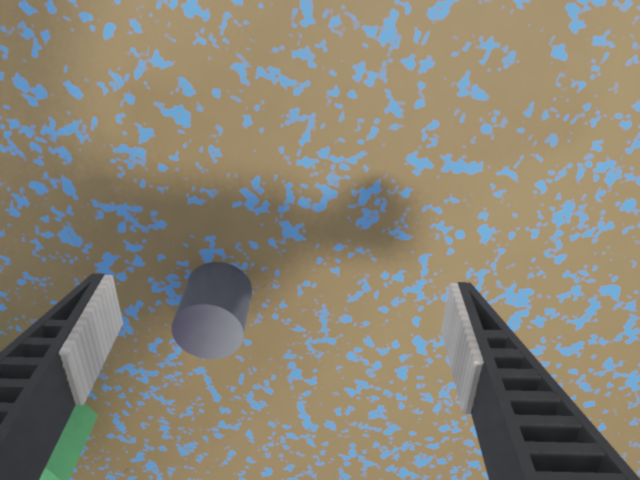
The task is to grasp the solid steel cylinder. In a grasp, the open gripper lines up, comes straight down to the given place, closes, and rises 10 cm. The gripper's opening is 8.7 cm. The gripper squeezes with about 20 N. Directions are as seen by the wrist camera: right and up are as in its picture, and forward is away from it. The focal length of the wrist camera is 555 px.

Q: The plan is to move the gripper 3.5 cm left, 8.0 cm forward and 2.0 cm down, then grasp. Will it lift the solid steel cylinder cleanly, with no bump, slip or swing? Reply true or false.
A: true
